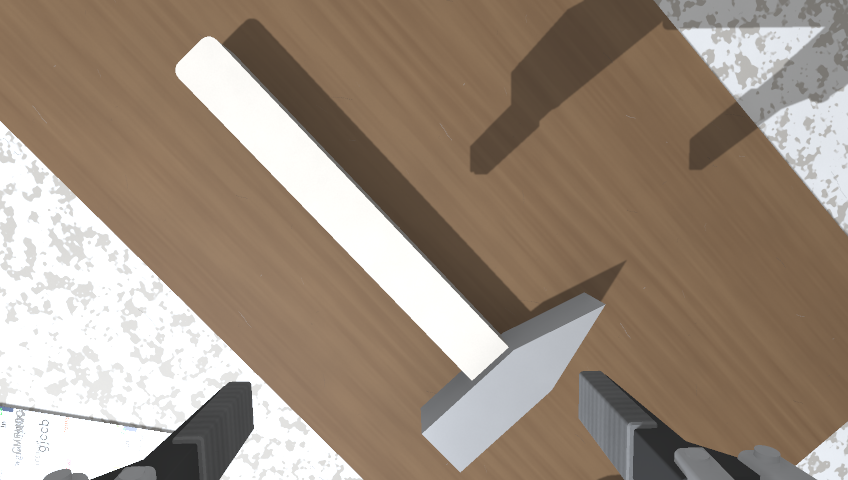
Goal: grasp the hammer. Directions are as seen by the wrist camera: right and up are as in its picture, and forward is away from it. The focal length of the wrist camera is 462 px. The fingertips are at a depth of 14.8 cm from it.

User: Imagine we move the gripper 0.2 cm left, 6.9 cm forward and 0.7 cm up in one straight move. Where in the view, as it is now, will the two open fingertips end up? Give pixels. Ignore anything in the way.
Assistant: [304, 338] and [525, 332]

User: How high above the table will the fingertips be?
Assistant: 5.7 cm

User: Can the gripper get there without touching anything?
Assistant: Yes.

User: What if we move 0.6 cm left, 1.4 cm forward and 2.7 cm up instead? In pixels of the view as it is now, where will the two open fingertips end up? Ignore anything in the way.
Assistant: [251, 313] and [547, 305]

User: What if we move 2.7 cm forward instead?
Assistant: [279, 380] and [554, 371]

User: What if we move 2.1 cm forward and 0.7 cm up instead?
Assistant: [274, 365] and [559, 356]

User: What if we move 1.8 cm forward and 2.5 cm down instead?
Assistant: [271, 457] and [561, 447]

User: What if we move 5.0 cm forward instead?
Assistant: [296, 363] and [539, 356]

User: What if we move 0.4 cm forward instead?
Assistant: [257, 401] and [574, 391]

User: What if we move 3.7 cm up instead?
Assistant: [253, 289] and [578, 281]

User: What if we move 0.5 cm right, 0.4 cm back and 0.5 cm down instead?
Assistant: [265, 424] and [598, 413]
